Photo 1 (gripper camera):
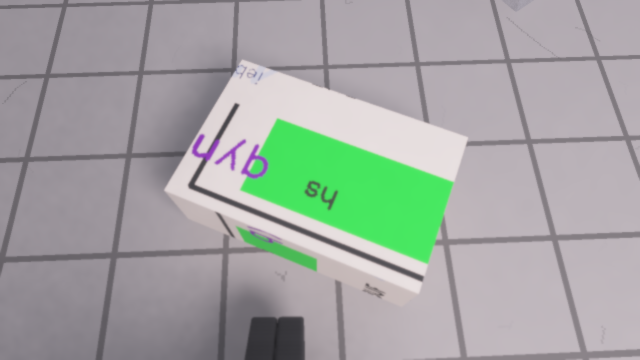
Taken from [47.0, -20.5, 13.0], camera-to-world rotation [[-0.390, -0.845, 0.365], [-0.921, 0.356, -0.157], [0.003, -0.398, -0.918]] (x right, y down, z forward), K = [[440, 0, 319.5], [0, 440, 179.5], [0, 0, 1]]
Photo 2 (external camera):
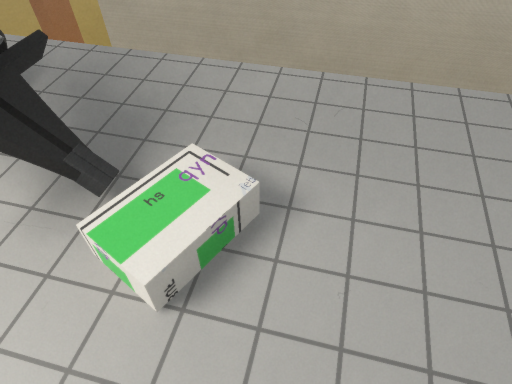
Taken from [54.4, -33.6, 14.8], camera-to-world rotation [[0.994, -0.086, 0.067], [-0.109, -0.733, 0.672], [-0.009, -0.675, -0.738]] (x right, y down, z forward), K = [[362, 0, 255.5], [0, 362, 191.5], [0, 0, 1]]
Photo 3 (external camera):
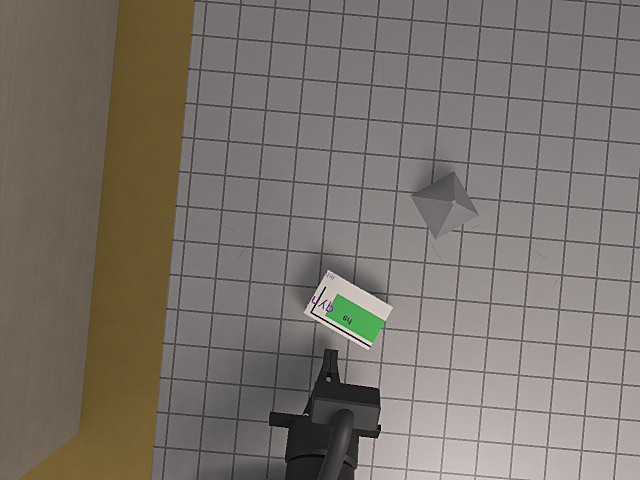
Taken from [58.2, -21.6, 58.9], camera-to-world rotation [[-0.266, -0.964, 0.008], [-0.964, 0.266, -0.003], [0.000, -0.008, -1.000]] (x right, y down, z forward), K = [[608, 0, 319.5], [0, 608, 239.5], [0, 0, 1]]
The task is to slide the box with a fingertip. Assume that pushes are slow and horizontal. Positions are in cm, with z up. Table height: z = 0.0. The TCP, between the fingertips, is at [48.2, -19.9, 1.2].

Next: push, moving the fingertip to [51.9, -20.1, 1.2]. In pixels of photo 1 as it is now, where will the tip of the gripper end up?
[237, 203]

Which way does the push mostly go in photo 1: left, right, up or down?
up

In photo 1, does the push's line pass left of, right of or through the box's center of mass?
Left of it

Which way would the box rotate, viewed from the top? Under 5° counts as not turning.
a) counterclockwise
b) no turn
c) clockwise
c

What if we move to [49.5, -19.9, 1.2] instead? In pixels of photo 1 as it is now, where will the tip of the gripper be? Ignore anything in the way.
[260, 284]

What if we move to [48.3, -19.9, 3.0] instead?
[269, 320]
